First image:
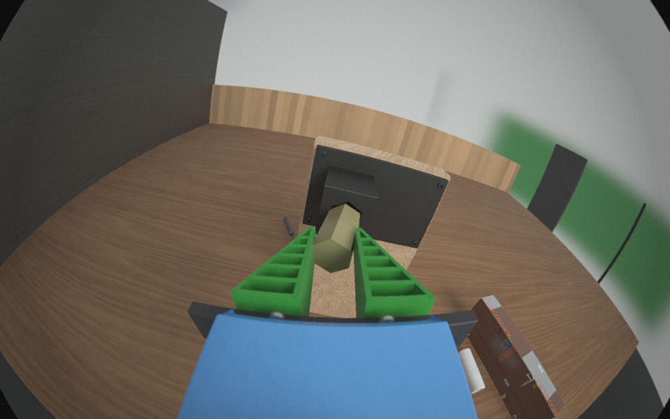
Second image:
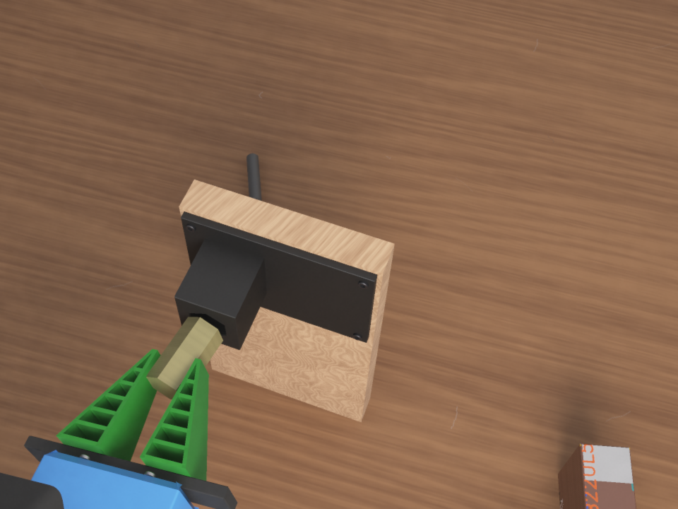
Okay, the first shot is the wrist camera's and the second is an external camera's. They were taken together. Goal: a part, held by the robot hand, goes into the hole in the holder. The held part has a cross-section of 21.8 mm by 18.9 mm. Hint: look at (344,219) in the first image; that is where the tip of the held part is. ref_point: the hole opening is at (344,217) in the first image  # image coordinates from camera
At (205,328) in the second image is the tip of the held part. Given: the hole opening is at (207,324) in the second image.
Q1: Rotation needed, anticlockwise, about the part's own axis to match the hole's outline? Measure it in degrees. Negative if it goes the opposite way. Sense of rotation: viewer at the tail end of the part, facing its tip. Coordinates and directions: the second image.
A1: -11
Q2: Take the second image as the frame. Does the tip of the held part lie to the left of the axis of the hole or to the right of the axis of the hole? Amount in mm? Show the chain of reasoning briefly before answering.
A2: Tip at (205,328), hole at (207,324)
Gap along the axis ≈ 2.6 mm
Pushed straight in, it lands at (207,324)
Its miss has a component of 0.0 px to the left
Scale that way ≈ 1.94 px/mm
Offset = 0.0 / 1.94 = 0.0 mm
Answer: 0.0 mm
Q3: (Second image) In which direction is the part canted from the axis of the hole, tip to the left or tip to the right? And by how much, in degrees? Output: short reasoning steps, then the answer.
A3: Tip at (205,328)
30 mm back along its center line: (173,375)
If it were straight, that would be at (180,378)
The difference has a component of 8.2 px to the left
At about 2.01 px/mm, that's 8.2 / 2.01 = 4.1 mm
Its tail end leans asin(4.1 / 30) = 8° that way, so its tip points to the right
Answer: 8° right
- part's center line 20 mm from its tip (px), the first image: (338,236)
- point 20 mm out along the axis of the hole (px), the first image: (343,235)
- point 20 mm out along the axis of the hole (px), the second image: (191,357)
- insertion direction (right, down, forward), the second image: [0.34, -0.79, 0.51]
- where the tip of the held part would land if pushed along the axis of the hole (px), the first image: (344,217)
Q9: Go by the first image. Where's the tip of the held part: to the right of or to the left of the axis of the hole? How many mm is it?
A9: 0.0 mm
